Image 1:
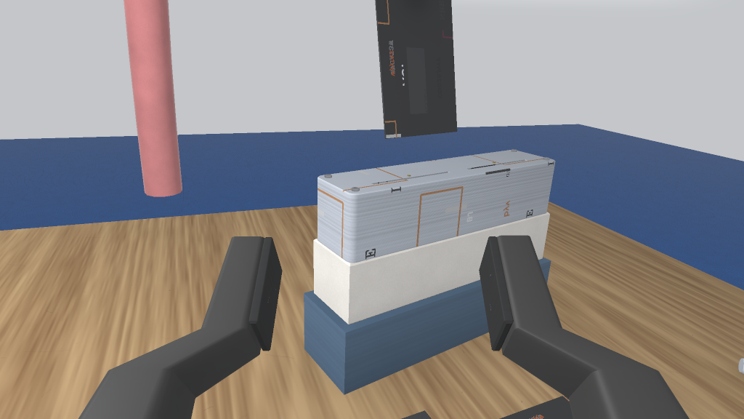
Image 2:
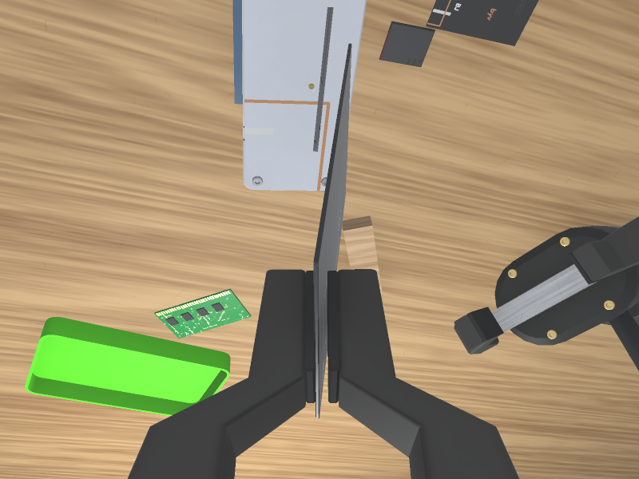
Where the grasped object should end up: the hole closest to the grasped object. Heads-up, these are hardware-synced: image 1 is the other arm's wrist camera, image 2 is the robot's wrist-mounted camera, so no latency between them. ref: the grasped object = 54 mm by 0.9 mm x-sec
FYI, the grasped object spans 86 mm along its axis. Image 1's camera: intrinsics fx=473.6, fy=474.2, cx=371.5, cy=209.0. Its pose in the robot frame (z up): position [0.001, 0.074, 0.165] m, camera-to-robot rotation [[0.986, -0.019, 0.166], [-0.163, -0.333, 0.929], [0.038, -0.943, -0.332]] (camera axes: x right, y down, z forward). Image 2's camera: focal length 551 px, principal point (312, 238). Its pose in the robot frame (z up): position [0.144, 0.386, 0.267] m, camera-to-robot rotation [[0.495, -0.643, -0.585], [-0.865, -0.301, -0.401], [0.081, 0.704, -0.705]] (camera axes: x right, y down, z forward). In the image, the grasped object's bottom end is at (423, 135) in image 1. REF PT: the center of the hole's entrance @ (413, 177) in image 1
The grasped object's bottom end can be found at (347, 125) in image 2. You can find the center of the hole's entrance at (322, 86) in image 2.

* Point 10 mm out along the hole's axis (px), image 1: (414, 160)
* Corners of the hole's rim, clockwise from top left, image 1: (372, 183), (447, 171), (449, 172), (374, 184)
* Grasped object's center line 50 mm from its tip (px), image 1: (417, 37)
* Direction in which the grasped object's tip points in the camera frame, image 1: [0.08, 0.98, 0.17]
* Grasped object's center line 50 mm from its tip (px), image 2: (332, 233)
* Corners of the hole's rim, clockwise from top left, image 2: (327, 8), (333, 8), (317, 150), (312, 150)
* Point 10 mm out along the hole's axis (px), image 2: (325, 101)
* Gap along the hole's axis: 24.8 mm
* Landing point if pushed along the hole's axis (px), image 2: (338, 85)
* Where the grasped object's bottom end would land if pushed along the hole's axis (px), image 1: (420, 179)
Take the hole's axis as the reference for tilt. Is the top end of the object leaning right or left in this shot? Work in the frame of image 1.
Left.
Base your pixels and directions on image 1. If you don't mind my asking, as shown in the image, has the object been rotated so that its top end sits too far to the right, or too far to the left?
Its top end sits 7° too far to the left.
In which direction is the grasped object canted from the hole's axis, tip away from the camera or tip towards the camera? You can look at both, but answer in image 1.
Towards
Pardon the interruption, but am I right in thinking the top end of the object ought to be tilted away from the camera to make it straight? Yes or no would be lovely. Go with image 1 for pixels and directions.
No
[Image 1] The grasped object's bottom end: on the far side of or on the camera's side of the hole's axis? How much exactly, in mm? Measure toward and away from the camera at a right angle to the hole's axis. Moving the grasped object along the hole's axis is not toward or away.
Camera's side, 3.9 mm
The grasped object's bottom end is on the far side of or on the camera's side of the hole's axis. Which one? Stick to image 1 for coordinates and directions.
Camera's side
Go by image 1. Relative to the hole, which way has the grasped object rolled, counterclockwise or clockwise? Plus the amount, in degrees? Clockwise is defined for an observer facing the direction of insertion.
Counterclockwise, 5°
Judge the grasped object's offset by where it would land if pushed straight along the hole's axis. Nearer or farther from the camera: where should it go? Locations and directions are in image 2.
nearer
